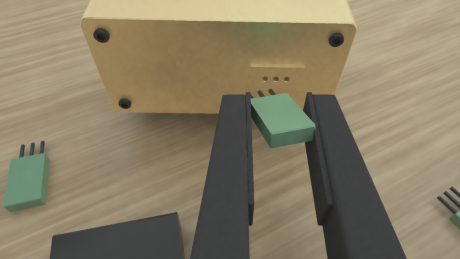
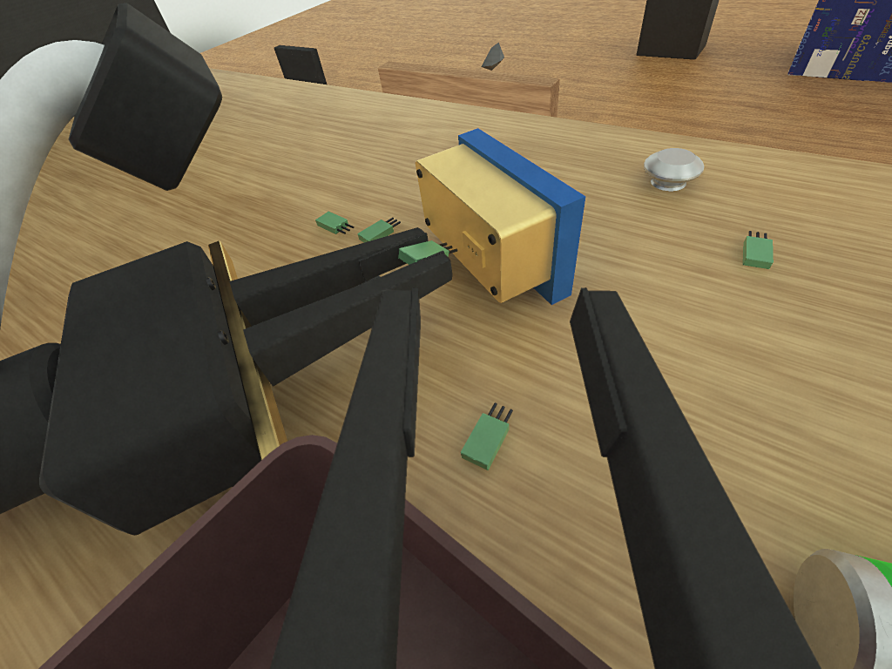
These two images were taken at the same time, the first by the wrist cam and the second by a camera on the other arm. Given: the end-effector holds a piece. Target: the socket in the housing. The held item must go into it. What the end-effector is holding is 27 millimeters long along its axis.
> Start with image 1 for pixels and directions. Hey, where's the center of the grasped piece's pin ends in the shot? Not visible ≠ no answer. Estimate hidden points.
(259,92)

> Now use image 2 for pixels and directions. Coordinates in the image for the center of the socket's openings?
(472,249)

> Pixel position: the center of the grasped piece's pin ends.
(451,247)

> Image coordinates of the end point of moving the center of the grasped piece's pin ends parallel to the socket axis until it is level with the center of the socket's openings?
(465,240)

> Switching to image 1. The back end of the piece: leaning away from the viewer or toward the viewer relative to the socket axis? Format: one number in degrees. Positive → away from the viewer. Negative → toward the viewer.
-18

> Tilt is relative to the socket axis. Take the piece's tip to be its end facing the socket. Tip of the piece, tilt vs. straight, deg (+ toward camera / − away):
-18°

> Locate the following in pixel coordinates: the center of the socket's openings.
(275,79)

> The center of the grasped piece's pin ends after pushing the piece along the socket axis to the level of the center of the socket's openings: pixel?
(258,75)

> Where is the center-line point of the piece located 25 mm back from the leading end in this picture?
(291,134)

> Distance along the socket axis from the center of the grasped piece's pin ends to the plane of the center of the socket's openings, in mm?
8 mm

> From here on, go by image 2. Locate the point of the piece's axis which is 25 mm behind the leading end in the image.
(409,258)

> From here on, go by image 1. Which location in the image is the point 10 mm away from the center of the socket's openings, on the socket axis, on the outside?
(278,101)

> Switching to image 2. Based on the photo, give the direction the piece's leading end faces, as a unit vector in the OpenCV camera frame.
[0.72, -0.32, 0.62]

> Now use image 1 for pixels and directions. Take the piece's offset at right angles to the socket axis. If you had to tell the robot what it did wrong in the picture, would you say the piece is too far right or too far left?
I'd say it's too far left.

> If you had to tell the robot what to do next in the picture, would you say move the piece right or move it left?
I'd say move it right.

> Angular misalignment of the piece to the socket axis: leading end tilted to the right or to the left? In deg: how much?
Left, 17°

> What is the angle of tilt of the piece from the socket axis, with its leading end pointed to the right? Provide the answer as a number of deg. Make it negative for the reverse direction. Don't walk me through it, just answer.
-17

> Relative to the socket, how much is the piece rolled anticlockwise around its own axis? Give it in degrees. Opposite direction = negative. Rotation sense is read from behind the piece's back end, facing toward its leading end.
1

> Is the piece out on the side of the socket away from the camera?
No
